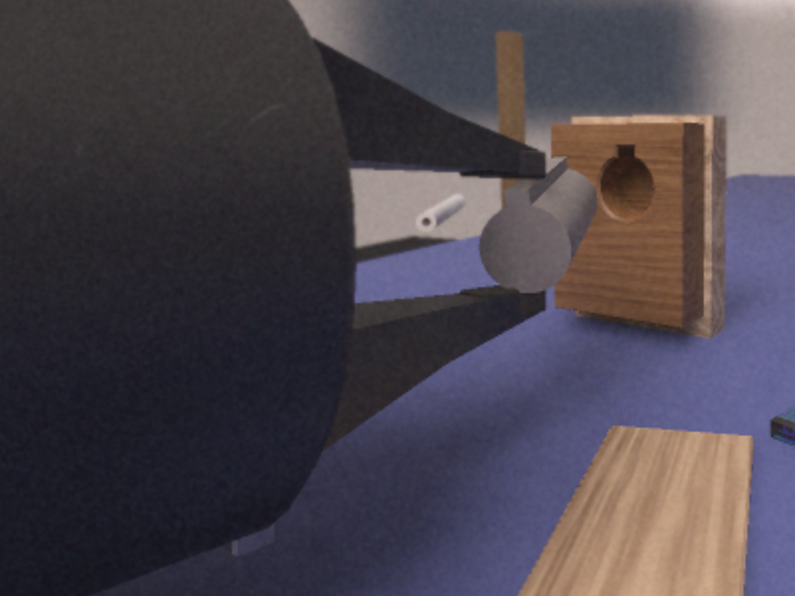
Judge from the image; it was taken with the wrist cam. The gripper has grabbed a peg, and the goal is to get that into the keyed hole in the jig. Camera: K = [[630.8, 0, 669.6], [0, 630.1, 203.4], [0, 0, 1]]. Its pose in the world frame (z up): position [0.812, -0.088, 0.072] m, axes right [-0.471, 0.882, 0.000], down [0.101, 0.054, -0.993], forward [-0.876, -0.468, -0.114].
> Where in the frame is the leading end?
[563, 201]
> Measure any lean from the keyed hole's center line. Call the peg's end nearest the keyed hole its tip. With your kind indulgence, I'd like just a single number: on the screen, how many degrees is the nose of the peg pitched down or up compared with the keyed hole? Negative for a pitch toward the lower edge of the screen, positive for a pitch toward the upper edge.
+10°
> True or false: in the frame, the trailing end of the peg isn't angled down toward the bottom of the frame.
False
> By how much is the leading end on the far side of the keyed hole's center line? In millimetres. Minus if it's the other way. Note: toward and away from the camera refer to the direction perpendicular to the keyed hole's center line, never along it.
0.2
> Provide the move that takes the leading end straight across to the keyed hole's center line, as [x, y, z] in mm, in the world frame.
[0.0, 0.0, 1.3]
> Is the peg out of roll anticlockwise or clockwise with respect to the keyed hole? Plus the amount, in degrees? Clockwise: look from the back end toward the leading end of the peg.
Anticlockwise, 4°
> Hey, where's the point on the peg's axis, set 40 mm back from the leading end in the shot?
[533, 238]
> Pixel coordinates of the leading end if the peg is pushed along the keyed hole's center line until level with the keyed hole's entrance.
[624, 192]
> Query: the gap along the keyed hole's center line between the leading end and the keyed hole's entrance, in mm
33.2 mm
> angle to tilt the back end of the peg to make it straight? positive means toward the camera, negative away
-27°
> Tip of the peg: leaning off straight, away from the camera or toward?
Away
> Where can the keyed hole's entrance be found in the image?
[624, 188]
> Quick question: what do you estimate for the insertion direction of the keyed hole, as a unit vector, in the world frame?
[-1.00, 0.00, 0.00]
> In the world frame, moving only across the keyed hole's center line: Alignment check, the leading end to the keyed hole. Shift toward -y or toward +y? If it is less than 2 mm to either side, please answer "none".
none
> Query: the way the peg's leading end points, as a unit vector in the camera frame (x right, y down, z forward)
[0.00, -0.21, 0.98]
